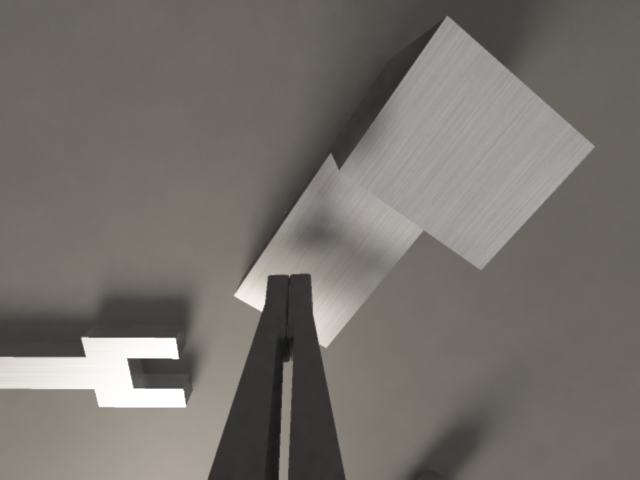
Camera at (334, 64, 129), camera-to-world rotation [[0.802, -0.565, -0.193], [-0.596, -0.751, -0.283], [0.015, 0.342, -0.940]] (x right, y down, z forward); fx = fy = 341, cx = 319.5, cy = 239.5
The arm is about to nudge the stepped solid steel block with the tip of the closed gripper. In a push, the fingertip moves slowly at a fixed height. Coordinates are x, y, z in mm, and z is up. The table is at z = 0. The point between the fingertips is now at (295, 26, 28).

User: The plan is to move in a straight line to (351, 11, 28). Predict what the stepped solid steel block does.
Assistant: It slides, and turns counterclockwise by about 20° (seen from above).

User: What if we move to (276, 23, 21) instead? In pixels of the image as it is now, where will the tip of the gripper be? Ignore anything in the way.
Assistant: (255, 312)

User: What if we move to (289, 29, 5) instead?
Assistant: (277, 262)
